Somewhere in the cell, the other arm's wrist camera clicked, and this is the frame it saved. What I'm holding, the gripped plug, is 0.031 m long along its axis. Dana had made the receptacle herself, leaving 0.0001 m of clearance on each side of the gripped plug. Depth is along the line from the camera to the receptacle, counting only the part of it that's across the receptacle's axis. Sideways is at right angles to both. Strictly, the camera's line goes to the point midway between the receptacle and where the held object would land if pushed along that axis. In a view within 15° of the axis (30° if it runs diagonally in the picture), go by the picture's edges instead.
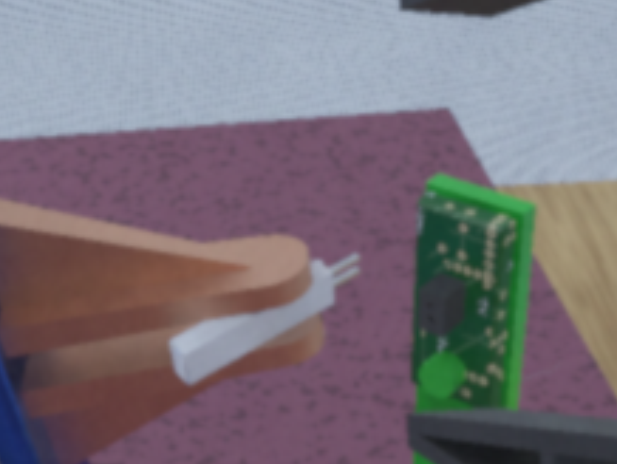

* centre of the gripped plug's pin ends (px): (358, 263)
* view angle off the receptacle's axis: 43°
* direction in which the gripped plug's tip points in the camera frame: [0.81, -0.46, 0.36]
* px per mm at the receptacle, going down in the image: 6.1

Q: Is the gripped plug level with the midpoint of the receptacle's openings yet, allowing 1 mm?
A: no
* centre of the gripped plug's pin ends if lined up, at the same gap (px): (350, 377)
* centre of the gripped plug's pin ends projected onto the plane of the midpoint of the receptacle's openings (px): (441, 203)

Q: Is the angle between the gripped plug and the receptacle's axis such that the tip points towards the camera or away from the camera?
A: towards

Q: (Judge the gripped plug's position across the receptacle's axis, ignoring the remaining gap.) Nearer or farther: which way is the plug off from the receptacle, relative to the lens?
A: Nearer

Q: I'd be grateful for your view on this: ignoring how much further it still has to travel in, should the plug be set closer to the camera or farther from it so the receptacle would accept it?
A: farther

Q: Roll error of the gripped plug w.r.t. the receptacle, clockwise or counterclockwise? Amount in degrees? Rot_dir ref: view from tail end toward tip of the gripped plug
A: Unclear from this view: somewhere between 33° clockwise and 12° counterclockwise. A closer look or another angle would help.

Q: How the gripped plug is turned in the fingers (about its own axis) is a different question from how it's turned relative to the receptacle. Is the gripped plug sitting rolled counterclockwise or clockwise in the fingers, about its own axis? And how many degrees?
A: Hard to tell from this view: somewhere between 46° clockwise and 1° clockwise. I'd look again from closer, or from another side.

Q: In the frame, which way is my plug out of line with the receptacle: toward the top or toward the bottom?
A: top
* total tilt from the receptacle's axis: 22°
